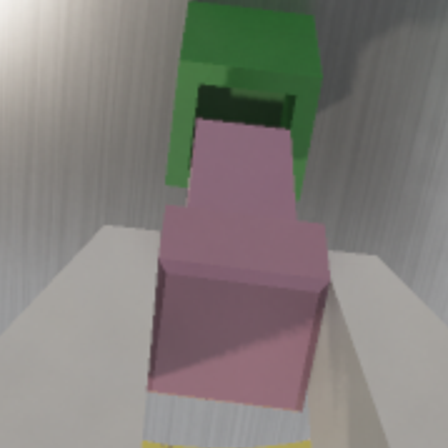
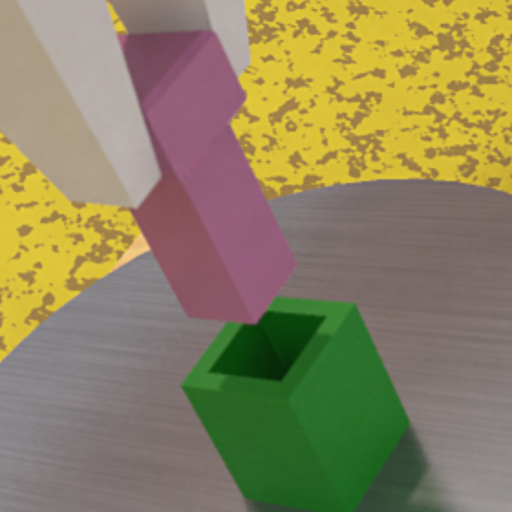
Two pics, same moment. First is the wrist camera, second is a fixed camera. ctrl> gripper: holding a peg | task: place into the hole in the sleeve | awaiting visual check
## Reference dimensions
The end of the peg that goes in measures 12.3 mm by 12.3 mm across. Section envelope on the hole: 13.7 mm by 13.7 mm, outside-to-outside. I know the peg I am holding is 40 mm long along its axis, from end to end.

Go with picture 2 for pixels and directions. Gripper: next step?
It's lined up and straight, so guide it straight in.
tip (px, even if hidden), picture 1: (237, 162)
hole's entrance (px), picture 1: (240, 133)
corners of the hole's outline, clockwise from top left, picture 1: (198, 83), (296, 95), (281, 180), (187, 169)
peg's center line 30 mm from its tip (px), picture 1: (234, 288)
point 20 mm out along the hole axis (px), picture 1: (239, 203)
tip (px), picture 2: (244, 295)
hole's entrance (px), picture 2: (267, 344)
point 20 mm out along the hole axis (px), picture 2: (213, 240)
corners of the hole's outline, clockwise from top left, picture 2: (253, 309), (327, 316), (281, 381), (207, 372)
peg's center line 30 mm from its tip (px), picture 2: (159, 128)
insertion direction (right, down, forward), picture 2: [0.42, 0.70, 0.57]
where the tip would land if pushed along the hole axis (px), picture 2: (268, 342)
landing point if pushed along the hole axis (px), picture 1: (238, 132)
